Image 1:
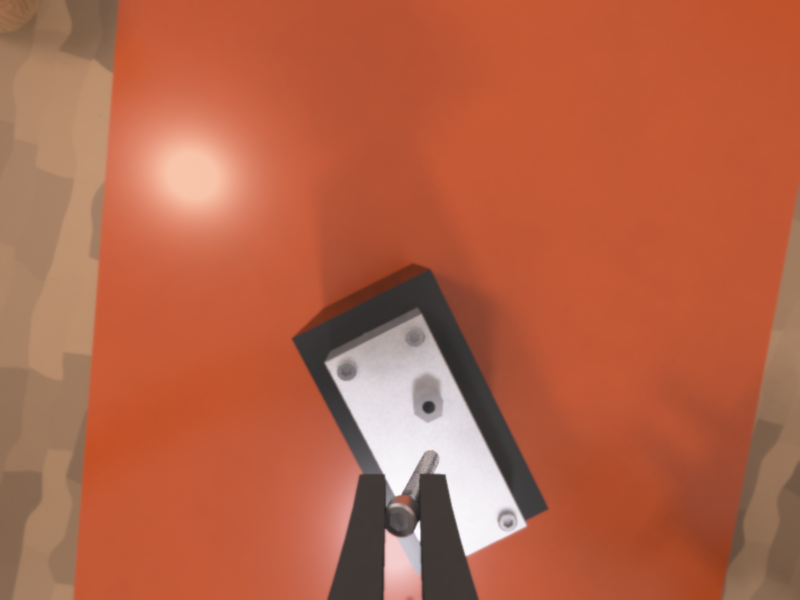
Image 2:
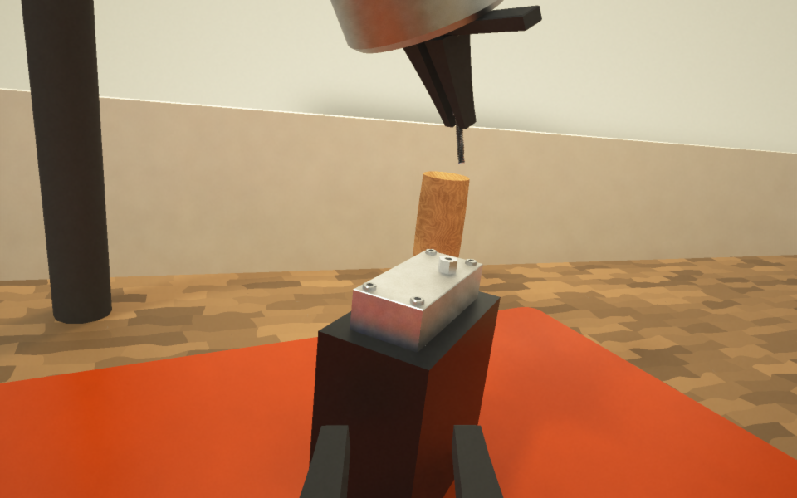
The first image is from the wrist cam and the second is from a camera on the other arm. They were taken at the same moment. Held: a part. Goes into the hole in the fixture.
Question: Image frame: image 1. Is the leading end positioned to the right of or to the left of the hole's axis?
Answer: left
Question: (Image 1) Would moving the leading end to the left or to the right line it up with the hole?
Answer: right
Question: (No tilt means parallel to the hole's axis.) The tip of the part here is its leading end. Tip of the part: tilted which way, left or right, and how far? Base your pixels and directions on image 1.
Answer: 16° to the right
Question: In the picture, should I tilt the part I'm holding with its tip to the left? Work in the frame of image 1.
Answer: Yes
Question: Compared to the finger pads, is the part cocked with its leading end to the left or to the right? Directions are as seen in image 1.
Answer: right
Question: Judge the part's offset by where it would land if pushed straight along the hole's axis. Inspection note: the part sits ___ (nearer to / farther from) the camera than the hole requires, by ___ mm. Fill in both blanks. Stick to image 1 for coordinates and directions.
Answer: Nearer to, 4.5 mm
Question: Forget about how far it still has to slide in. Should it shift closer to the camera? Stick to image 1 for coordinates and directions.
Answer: No
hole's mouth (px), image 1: [428, 407]
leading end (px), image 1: [431, 457]
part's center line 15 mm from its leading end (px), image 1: [416, 487]
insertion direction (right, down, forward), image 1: [-0.04, -0.09, 1.00]
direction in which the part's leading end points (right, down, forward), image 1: [0.25, -0.09, 0.96]
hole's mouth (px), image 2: [448, 258]
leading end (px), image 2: [461, 163]
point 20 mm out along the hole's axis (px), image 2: [453, 222]
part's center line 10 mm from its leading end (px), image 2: [460, 144]
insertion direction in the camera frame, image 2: [-0.11, 0.95, 0.30]
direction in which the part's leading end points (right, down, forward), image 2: [0.07, 0.99, 0.07]
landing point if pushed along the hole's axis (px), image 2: [448, 255]
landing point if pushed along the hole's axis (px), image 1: [416, 396]
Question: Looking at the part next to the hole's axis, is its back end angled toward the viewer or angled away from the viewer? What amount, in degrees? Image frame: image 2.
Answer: 12° away
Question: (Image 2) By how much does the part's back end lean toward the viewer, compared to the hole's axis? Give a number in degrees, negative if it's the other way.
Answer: -12
